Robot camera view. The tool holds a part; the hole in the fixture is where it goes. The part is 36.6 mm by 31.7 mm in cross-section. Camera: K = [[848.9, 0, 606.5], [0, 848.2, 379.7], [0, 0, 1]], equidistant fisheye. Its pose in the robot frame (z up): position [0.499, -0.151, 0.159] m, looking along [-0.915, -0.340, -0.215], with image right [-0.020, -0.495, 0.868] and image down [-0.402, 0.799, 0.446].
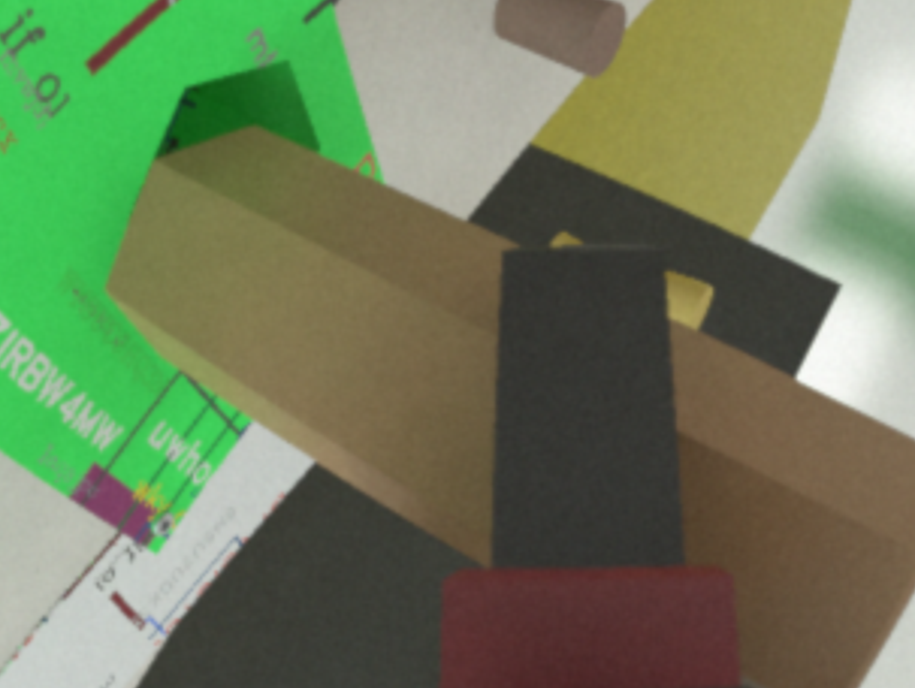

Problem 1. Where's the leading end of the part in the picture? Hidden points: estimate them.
[198, 239]
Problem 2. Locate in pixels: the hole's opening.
[231, 181]
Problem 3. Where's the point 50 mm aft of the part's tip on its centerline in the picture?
[475, 394]
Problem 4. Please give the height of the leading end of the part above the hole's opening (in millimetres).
0.3 mm
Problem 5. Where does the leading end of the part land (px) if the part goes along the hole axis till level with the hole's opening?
[197, 238]
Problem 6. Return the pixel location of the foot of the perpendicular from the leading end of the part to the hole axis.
[233, 182]
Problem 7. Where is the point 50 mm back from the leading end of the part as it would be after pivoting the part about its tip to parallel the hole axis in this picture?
[476, 395]
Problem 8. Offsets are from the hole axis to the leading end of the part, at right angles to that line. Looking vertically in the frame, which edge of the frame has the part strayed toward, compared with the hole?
The bottom edge
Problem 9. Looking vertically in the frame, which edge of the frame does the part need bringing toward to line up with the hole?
The top edge
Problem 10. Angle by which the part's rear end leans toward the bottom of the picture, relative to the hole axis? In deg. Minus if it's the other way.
-0.2
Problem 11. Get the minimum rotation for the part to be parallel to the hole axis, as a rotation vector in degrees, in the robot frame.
[0, -1, 0]
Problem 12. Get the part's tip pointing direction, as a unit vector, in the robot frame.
[-0.01, 0.00, -1.00]
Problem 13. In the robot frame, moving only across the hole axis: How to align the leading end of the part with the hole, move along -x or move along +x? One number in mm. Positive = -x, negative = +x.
-2.2
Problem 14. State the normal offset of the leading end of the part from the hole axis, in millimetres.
9.7 mm
